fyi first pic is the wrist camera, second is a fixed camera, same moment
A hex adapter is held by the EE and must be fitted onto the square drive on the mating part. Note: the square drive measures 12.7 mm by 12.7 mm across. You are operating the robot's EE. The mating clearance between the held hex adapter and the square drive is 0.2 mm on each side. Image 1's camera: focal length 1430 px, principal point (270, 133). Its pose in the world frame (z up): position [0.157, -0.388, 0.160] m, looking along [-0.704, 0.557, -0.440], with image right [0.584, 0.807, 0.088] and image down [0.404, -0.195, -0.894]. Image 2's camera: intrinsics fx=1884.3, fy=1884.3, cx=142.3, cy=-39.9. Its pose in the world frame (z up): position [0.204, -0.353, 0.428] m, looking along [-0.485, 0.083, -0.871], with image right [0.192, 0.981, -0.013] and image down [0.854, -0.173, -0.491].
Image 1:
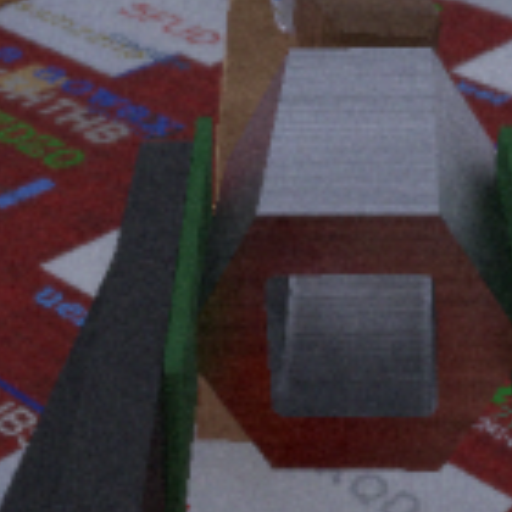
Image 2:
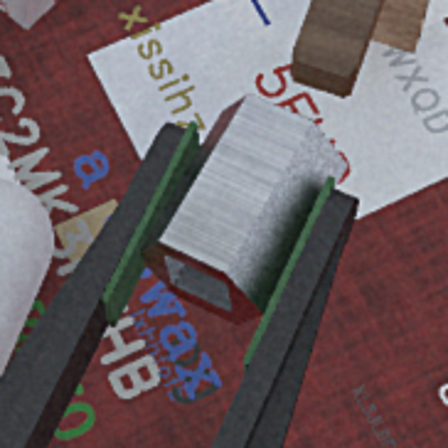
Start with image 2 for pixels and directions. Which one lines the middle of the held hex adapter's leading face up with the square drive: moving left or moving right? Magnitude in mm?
2 mm right

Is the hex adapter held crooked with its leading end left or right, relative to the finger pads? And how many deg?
4° right

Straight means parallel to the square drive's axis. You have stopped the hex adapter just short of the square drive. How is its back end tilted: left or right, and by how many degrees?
Left, 9°

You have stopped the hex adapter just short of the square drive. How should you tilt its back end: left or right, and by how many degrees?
Right, 9°

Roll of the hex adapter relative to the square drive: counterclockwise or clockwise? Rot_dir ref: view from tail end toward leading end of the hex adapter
counterclockwise

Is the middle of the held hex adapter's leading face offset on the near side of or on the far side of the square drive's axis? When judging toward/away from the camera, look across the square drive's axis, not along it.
far side

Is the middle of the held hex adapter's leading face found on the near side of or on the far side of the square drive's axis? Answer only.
far side
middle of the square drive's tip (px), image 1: (378, 74)
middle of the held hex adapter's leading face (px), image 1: (362, 157)
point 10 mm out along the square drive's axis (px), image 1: (392, 115)
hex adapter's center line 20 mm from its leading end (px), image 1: (357, 256)
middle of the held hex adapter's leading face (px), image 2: (285, 136)
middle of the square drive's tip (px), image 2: (319, 79)
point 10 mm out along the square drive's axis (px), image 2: (303, 124)
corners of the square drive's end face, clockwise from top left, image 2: (295, 58), (347, 76), (343, 99), (292, 82)
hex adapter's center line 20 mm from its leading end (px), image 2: (235, 220)
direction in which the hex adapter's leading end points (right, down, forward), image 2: [0.50, -0.75, 0.44]
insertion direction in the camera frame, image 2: [0.36, -0.82, 0.46]
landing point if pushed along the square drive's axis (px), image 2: (304, 84)
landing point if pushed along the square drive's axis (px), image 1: (348, 106)
